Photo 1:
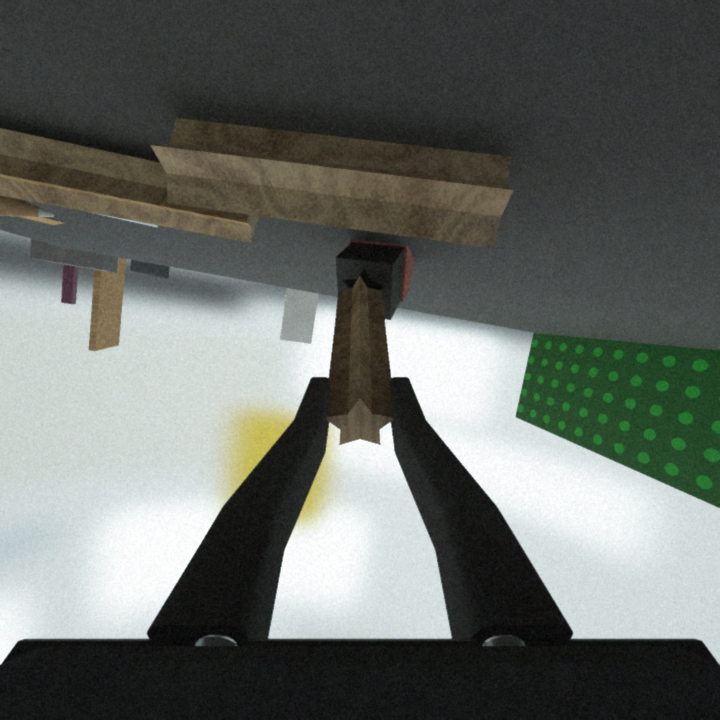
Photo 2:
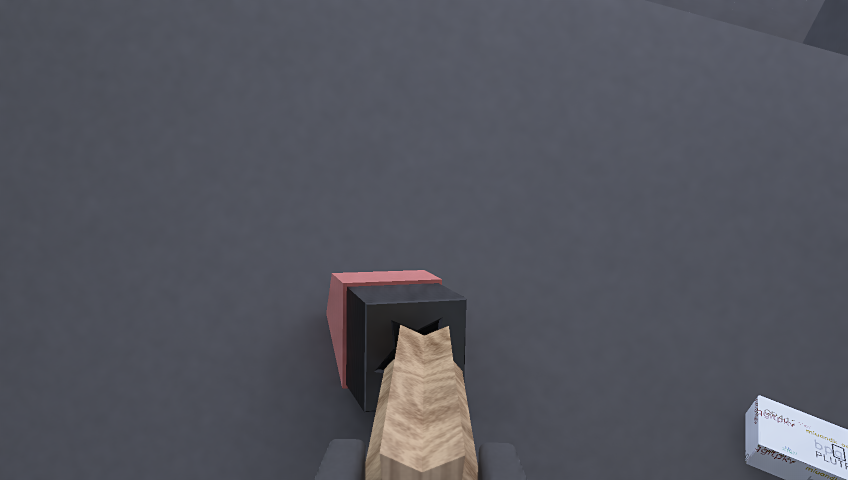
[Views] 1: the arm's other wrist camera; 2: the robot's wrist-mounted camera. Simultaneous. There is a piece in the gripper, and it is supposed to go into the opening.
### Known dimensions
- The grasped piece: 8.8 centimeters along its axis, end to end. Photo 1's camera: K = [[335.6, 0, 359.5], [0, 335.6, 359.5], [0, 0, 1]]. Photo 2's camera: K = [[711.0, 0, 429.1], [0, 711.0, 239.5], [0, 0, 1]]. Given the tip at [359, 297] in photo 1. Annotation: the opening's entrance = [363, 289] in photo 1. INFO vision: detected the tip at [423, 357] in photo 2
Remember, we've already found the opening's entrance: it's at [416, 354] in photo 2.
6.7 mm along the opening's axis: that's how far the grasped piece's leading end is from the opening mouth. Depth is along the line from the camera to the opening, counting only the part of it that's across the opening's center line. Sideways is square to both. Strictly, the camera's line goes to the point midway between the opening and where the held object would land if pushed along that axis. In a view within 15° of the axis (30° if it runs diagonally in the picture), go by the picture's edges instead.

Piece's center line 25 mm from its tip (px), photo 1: [359, 321]
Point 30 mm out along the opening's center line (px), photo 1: [344, 316]
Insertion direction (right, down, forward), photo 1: [0.31, -0.57, 0.76]
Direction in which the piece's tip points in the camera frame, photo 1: [0.00, -0.60, 0.80]
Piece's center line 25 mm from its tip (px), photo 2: [423, 385]
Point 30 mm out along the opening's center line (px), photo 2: [451, 387]
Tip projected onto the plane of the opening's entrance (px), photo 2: [416, 351]
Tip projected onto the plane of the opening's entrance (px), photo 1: [363, 291]
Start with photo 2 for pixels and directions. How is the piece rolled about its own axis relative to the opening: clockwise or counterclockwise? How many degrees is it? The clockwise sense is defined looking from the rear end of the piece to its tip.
0 degrees
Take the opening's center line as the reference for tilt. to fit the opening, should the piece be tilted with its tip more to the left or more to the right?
left
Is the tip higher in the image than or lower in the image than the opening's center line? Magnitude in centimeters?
0.10 cm higher
